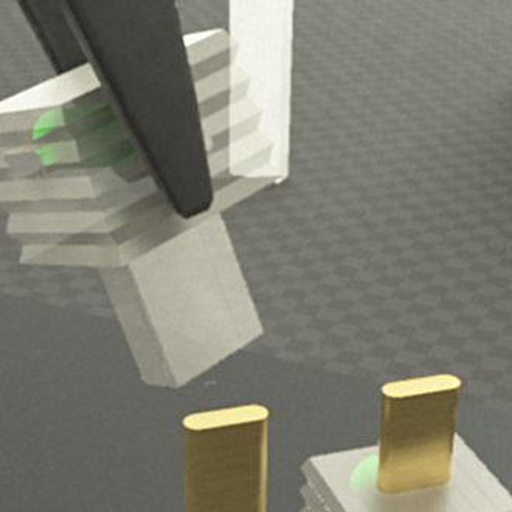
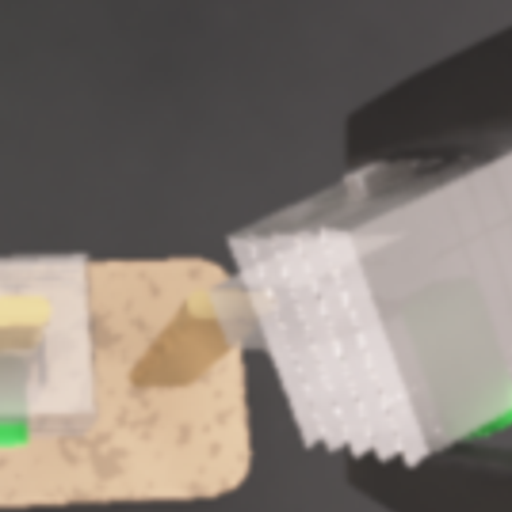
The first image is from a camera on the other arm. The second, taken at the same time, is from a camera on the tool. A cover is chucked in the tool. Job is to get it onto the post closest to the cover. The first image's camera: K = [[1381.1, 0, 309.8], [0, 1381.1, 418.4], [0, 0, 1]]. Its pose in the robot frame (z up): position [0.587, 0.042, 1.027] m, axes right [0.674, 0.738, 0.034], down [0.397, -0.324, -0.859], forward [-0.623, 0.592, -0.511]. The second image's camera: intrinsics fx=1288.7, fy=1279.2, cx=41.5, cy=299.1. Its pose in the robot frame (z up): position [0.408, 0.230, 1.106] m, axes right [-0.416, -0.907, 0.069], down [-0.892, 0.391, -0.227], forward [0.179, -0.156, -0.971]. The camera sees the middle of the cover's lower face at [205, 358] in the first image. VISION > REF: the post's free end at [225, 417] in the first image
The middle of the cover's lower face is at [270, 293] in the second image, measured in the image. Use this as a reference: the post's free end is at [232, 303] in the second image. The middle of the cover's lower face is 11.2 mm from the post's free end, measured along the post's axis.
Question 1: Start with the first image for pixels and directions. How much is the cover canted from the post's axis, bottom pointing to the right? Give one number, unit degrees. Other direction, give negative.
19.8

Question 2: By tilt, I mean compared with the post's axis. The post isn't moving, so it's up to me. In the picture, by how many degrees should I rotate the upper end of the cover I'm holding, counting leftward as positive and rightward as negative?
-19.8°

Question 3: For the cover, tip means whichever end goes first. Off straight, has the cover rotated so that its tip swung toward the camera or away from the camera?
Toward the camera

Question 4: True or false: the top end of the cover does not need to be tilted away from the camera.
True

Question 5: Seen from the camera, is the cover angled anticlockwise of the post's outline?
Yes

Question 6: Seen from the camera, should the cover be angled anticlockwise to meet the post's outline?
No

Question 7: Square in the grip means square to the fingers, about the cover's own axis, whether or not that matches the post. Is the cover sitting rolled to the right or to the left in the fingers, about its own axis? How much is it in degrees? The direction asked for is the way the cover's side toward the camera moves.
Right, 23.4°

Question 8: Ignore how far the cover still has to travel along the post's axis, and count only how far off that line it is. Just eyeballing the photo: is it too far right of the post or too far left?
It's too far left.

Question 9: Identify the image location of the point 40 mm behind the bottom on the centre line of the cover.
[115, 129]

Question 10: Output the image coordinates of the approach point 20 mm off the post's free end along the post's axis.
[226, 311]

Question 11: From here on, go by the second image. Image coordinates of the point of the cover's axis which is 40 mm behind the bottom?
[441, 292]

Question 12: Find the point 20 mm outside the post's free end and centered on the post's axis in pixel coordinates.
[261, 272]

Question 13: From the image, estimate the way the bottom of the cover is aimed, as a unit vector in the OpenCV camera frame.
[-0.36, 0.00, 0.93]

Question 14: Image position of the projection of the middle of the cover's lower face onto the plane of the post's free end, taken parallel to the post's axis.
[253, 309]

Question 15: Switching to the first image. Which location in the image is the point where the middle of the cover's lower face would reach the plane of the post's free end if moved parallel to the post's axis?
[205, 416]
